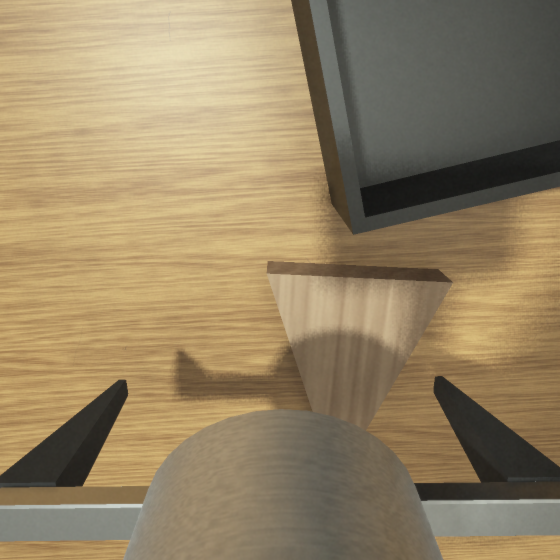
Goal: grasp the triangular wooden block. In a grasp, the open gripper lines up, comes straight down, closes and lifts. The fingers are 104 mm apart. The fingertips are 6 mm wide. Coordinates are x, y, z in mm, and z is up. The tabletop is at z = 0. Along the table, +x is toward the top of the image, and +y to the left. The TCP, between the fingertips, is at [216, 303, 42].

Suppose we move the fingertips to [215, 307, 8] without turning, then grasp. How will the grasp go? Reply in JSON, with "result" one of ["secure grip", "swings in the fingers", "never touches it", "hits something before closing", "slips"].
{"result": "hits something before closing"}
